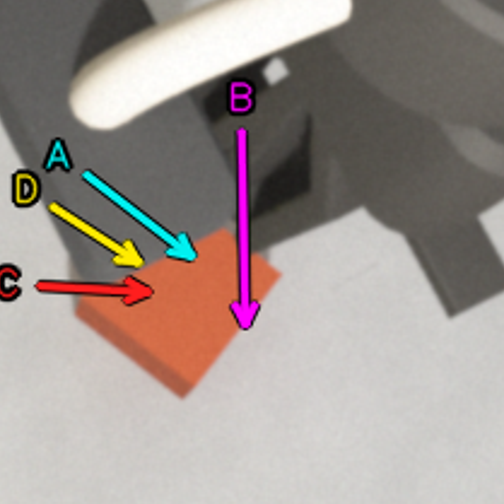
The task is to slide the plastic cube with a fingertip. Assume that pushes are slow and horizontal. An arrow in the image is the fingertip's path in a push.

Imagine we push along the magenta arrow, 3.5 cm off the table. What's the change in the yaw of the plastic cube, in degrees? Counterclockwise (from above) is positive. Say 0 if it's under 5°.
-39
